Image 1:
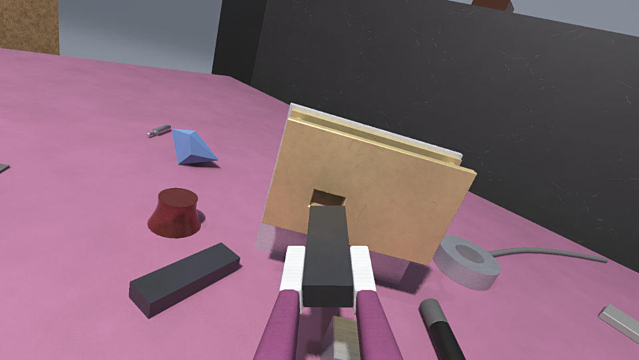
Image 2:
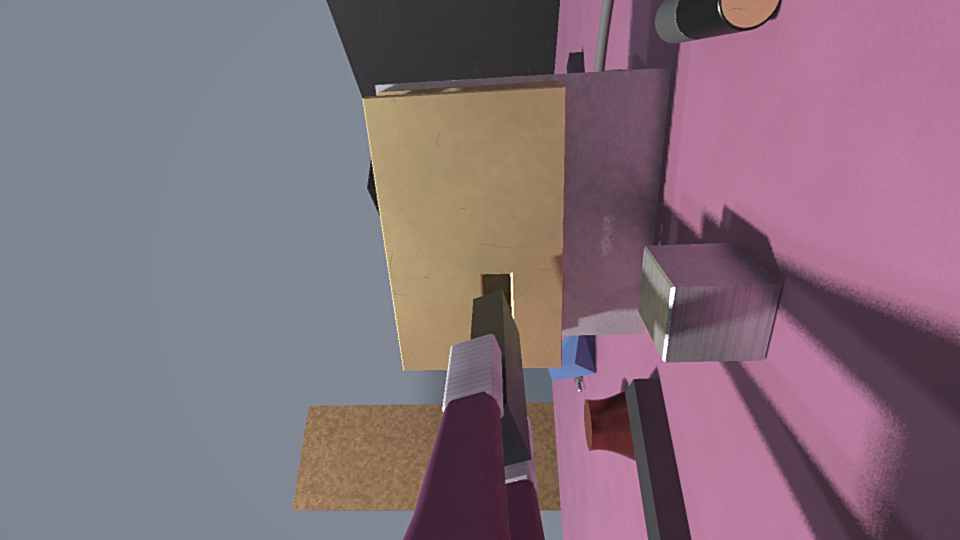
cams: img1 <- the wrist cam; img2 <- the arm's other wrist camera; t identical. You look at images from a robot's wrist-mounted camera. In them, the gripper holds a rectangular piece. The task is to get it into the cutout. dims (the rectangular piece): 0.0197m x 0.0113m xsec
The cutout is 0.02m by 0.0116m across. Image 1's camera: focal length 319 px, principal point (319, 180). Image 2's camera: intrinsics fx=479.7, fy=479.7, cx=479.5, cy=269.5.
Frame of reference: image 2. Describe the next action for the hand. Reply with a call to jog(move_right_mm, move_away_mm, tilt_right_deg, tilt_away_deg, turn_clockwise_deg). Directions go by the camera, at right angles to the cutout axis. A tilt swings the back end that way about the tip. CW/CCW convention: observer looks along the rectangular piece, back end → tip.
jog(0.0, -0.1, -1, 0, 17)
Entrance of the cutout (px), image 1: (327, 202)
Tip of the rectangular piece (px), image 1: (327, 214)
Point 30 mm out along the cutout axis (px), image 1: (327, 228)
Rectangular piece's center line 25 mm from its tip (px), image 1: (327, 240)
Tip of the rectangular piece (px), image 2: (496, 316)
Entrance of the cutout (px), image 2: (497, 296)
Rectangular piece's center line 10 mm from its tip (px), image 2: (496, 330)
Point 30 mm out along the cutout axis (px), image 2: (496, 337)
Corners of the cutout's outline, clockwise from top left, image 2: (481, 275), (510, 274), (512, 317), (484, 318)
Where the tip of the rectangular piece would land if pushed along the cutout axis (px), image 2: (497, 297)
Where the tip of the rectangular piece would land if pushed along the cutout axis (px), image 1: (327, 202)
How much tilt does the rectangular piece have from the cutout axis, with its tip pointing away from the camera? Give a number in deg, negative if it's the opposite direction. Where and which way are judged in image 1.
-1
